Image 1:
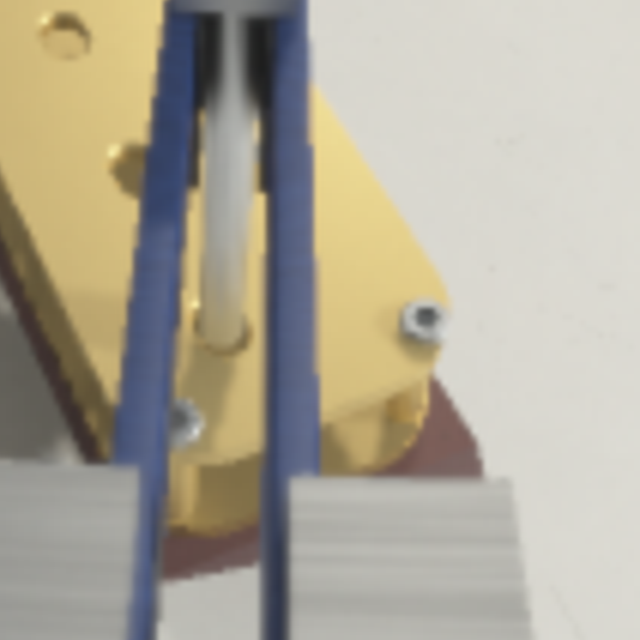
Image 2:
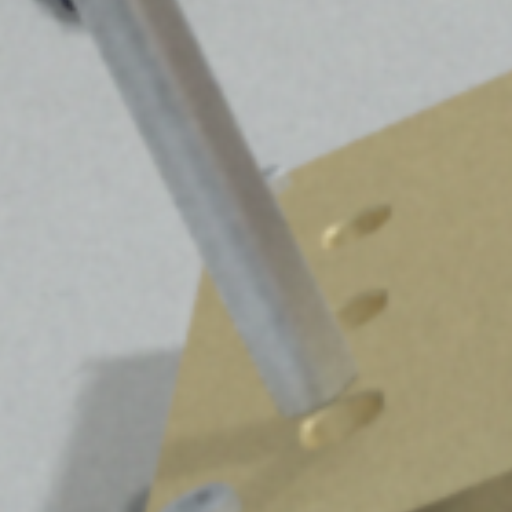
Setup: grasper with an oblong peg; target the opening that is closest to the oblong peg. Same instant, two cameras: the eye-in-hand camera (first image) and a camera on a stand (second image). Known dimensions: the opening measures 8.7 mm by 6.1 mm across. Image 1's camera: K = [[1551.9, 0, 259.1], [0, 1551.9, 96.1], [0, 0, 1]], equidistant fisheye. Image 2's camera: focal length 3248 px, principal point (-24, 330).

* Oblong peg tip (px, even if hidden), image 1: (221, 321)
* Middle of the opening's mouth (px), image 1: (220, 325)
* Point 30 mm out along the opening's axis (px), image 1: (227, 177)
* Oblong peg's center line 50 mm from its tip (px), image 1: (234, 42)
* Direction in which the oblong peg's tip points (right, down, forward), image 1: [-0.04, 0.64, 0.76]
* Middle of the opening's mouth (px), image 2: (341, 418)
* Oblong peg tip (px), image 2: (322, 395)
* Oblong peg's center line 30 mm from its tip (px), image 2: (147, 45)
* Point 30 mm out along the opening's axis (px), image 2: (169, 70)
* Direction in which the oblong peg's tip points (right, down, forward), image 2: [0.45, 0.86, 0.22]
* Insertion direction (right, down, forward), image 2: [0.45, 0.86, 0.22]
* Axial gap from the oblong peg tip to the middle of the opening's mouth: 2.5 mm
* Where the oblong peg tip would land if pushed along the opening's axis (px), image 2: (336, 424)
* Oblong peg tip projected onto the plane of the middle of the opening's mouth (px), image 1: (221, 332)
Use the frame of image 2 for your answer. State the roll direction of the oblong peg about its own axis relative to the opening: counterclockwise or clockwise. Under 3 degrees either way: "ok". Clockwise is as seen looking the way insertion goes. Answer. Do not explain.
Clockwise
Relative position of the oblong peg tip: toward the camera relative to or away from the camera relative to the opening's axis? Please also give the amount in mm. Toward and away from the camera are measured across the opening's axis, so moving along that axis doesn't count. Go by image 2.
Toward, 0.9 mm
